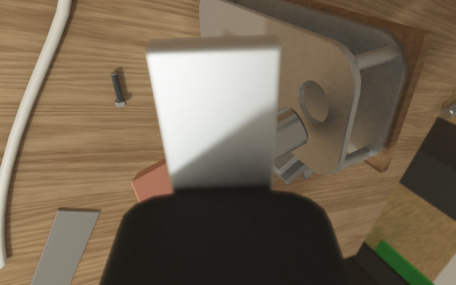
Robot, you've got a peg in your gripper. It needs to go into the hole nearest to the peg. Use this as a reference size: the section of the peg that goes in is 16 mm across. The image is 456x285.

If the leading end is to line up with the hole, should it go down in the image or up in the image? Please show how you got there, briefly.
Leading end at (297, 123), hole at (312, 102)
Gap along the axis ≈ 6.3 mm
Pushed straight in, it lands at (310, 119)
Its miss has a component of 15.4 px down in the image
Scale that way ≈ 2.61 px/mm
Offset = 15.4 / 2.61 = 5.9 mm
Answer: up
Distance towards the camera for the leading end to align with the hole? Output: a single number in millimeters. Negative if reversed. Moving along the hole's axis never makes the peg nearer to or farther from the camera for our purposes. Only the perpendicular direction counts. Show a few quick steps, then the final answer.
Leading end at (297, 123), hole at (312, 102)
Gap along the axis ≈ 6.3 mm
Pushed straight in, it lands at (310, 119)
Its miss has a component of 7.0 px away from the camera
Scale that way ≈ 1.65 px/mm
Offset = 7.0 / 1.65 = 4.2 mm
Answer: 4.2
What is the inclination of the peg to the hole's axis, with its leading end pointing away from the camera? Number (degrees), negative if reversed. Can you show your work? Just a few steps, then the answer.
If it were straight, the peg would be seen about 56° from end-on
It's seen about 74° from end-on
Its rear end leans 74 - 56 = 18° away from the camera, so its leading end points towards the camera
Answer: -18
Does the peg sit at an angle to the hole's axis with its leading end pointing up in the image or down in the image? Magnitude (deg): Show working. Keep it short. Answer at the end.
Leading end at (297, 123)
10 mm back along its center line: (275, 136)
If it were straight, that would be at (276, 131)
The difference has a component of 4.4 px down in the image
At about 2.66 px/mm, that's 4.4 / 2.66 = 1.7 mm
Its rear end leans asin(1.7 / 10) = 10° that way, so its leading end points up in the image
Answer: up, 10°
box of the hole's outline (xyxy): [298, 80, 328, 123]
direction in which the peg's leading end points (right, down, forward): [0.88, -0.47, 0.05]
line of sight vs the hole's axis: 52°
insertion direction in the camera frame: [0.88, -0.30, 0.37]
